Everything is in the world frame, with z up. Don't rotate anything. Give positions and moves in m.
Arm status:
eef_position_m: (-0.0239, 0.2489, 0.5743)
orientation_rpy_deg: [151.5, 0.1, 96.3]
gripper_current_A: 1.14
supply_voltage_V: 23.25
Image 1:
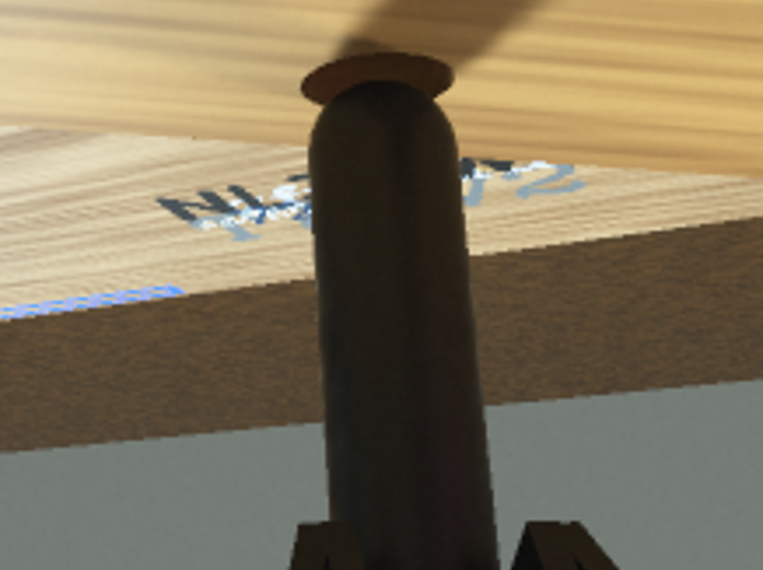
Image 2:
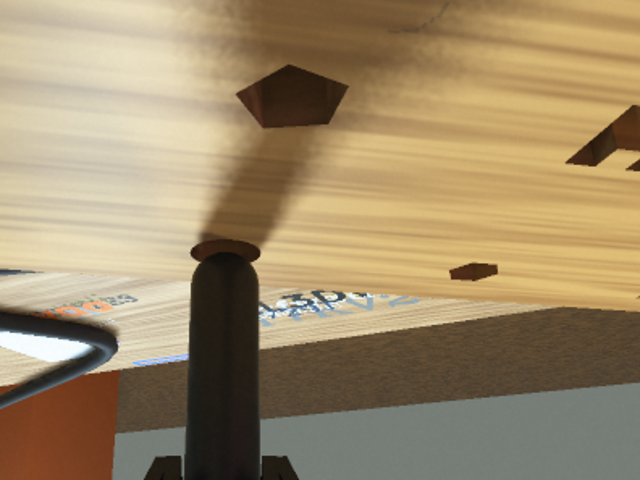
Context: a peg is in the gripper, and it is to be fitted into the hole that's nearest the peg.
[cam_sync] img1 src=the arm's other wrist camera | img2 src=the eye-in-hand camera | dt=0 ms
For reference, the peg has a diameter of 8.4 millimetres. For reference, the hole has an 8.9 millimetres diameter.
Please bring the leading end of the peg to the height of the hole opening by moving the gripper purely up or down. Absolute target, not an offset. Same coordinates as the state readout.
(-0.0239, 0.2489, 0.5741)

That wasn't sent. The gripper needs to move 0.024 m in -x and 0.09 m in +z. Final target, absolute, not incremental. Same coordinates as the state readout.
(-0.0479, 0.2489, 0.6643)
